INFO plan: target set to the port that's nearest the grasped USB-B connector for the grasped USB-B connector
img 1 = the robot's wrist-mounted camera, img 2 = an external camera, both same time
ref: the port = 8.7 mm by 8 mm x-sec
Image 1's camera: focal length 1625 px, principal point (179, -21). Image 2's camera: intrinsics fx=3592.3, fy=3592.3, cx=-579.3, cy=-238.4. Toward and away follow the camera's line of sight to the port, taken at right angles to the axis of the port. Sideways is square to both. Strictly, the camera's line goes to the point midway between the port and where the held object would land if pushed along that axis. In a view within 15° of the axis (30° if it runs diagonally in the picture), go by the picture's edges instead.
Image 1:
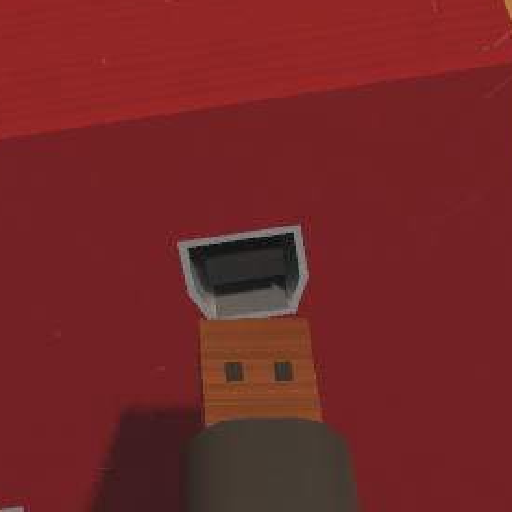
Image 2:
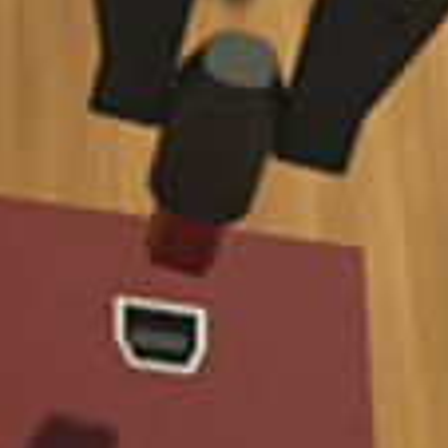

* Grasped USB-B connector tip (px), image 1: (250, 352)
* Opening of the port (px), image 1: (246, 276)
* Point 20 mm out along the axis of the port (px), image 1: (266, 463)
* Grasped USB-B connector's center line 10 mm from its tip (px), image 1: (261, 454)
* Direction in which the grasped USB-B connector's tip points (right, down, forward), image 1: [-0.04, -0.52, 0.86]
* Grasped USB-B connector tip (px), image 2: (180, 248)
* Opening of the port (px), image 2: (160, 336)
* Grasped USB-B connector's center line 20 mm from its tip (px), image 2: (216, 136)
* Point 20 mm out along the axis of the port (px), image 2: (195, 228)
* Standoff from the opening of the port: 12.1 mm
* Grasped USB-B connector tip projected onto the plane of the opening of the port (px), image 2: (159, 313)
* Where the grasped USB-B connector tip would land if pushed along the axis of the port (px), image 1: (239, 246)
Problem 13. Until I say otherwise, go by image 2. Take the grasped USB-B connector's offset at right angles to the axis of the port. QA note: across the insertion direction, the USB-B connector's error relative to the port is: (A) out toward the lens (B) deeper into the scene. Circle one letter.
B
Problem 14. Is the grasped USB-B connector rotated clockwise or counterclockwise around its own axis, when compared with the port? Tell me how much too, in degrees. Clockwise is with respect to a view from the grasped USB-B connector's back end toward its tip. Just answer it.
10° clockwise
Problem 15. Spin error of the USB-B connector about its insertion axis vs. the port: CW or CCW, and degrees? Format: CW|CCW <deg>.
CW 10
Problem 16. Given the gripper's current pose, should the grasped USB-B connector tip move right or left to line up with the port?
Right
